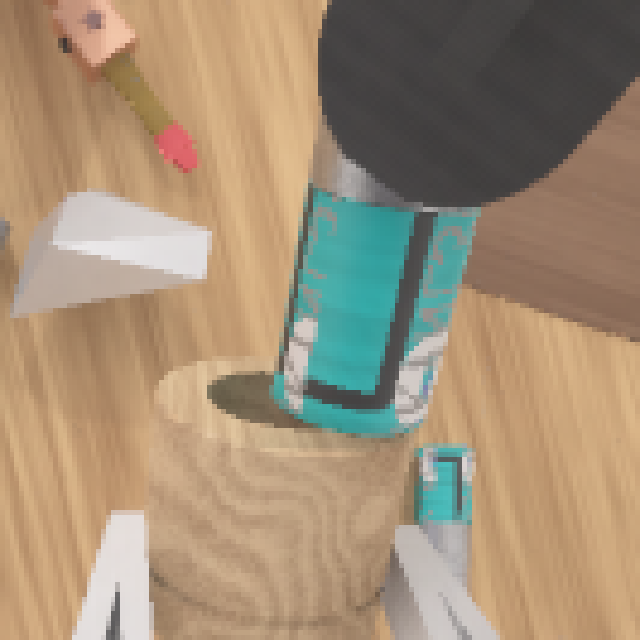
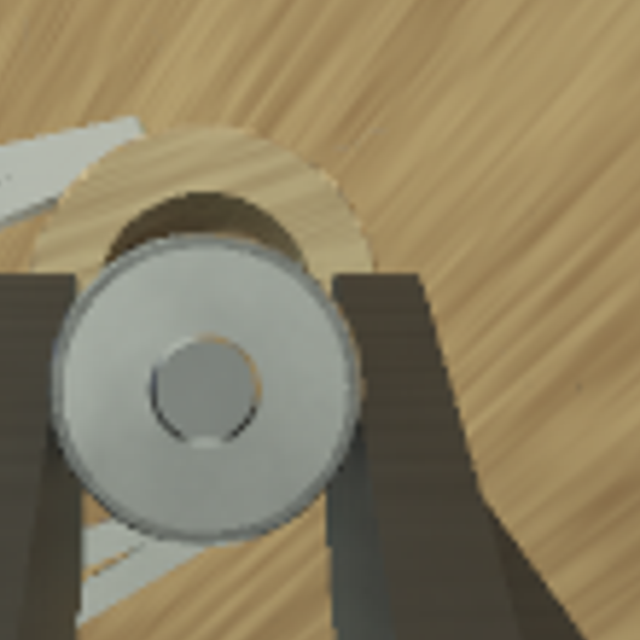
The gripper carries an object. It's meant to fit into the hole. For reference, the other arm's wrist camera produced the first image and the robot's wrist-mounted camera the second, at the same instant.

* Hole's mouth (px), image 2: (204,299)
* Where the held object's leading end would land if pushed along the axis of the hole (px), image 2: (204,384)
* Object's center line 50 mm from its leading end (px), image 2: (205,389)
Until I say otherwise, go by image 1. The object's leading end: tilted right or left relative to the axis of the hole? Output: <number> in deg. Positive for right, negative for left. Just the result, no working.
-2
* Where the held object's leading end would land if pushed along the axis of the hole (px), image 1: (347,410)
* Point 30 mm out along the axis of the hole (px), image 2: (227,261)
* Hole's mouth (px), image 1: (285,398)
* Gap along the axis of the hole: 0.5 mm
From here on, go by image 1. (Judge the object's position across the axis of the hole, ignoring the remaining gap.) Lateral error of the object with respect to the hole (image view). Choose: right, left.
Right
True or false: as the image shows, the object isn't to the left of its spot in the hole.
True
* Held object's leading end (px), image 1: (347,405)
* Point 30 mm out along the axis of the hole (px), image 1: (335,51)
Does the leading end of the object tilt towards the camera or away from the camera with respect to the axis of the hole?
Away
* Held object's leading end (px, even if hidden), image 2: (205,384)
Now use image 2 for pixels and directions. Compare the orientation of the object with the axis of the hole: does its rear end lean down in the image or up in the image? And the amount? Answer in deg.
Down, 2°
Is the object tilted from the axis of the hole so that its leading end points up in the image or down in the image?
Up
